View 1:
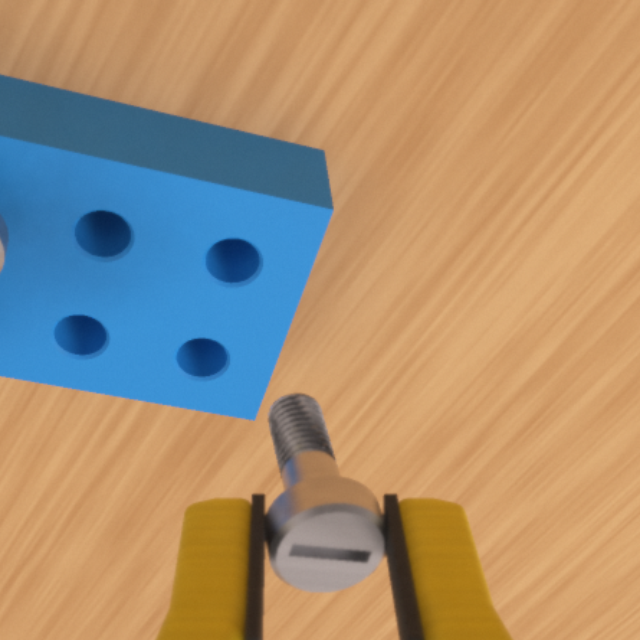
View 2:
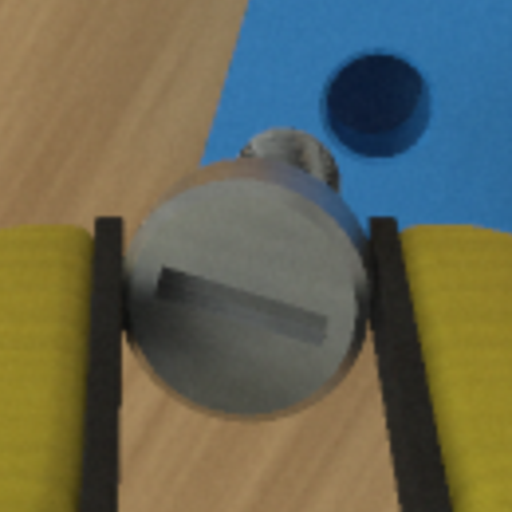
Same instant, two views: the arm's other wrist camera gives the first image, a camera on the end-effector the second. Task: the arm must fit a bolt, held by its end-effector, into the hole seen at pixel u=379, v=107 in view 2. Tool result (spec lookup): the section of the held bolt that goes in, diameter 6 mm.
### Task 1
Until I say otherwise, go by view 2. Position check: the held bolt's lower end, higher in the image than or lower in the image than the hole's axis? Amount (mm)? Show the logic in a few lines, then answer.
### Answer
Tip at [286, 179], hole at [379, 107]
Gap along the axis ≈ 28.4 mm
Pushed straight in, it lands at [286, 110]
Its miss has a component of 3.5 px toward the bottom of the picture
Scale that way ≈ 15.16 px/mm
Offset = 3.5 / 15.16 = 0.2 mm
Answer: 0.2 mm lower
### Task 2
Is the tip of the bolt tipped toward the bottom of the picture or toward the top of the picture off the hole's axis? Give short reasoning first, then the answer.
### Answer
Tip at [286, 179]
20 mm back along its center line: [245, 294]
If it were straight, that would be at [287, 251]
The difference has a component of 44.8 px toward the bottom of the picture
At about 21.85 px/mm, that's 44.8 / 21.85 = 2.1 mm
Its tail end leans asin(2.1 / 20) = 6° that way, so its tip points toward the top of the picture
Answer: up
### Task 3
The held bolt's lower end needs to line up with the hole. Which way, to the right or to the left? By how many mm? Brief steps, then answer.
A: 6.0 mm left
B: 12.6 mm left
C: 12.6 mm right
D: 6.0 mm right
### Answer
Tip at [286, 179], hole at [379, 107]
Gap along the axis ≈ 28.4 mm
Pushed straight in, it lands at [286, 110]
Its miss has a component of 92.6 px to the left
Scale that way ≈ 15.31 px/mm
Offset = 92.6 / 15.31 = 6.0 mm
Answer: D
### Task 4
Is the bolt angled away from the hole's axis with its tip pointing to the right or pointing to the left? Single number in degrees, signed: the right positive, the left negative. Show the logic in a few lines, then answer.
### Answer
Tip at [286, 179]
20 mm back along its center line: [245, 294]
If it were straight, that would be at [287, 251]
The difference has a component of 41.6 px to the left
At about 22.17 px/mm, that's 41.6 / 22.17 = 1.9 mm
Its tail end leans asin(1.9 / 20) = 5° that way, so its tip points to the right
Answer: +5
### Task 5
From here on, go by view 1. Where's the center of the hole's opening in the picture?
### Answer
[232, 263]
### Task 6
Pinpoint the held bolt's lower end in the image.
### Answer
[294, 413]
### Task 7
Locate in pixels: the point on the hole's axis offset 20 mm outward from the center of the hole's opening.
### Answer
[236, 366]
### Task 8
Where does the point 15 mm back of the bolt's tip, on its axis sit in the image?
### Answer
[318, 505]
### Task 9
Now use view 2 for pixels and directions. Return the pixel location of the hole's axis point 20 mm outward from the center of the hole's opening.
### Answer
[393, 152]
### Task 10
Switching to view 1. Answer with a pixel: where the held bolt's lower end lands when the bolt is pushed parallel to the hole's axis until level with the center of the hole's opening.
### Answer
[280, 260]
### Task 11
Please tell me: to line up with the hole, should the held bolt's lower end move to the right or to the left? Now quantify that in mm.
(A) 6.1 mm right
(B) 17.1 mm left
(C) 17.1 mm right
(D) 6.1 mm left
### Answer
D
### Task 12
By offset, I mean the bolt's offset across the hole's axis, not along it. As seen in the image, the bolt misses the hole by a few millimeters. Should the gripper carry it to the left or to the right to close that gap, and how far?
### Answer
To the left, 6.1 mm
